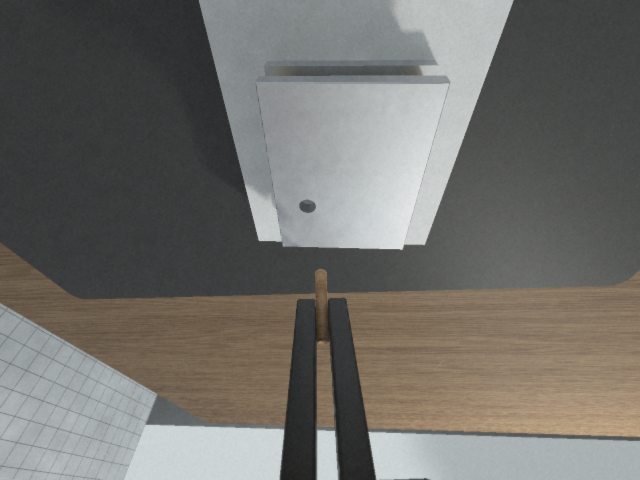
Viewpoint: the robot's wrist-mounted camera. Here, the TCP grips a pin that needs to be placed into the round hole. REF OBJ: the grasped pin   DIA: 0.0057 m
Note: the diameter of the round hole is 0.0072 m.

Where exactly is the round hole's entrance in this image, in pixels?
(307, 206)

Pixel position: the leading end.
(320, 271)

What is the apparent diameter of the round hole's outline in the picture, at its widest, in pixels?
17

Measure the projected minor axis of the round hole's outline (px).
13

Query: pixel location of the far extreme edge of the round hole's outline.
(307, 212)

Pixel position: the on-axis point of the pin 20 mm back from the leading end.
(321, 305)

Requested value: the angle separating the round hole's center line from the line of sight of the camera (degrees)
41

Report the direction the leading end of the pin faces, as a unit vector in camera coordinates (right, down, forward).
[-0.02, -0.74, 0.68]

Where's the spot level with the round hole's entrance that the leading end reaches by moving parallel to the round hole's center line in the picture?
(320, 267)

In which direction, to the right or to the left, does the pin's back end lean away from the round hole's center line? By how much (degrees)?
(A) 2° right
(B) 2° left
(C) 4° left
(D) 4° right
D

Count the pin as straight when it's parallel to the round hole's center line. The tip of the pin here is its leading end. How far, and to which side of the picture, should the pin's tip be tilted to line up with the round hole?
4° to the right

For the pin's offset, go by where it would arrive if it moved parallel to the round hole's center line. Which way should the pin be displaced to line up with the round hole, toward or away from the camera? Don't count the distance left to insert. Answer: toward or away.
toward

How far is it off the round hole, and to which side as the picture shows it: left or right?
8.6 mm to the right

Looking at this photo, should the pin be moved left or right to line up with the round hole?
It should be moved left.

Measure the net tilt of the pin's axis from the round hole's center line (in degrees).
4
